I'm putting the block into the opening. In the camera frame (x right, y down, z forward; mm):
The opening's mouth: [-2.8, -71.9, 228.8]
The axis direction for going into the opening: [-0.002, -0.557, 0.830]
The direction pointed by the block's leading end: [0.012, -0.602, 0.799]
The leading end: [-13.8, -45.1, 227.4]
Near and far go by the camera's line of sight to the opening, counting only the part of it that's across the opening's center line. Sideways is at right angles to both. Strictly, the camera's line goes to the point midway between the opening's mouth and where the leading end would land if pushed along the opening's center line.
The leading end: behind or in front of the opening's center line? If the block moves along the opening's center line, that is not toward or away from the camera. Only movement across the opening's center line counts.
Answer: Behind
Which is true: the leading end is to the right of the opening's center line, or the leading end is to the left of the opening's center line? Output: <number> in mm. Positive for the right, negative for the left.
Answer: -8.8
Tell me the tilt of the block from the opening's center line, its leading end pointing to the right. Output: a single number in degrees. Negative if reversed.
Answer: +1
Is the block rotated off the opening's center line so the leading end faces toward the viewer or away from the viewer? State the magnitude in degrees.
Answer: 3° toward
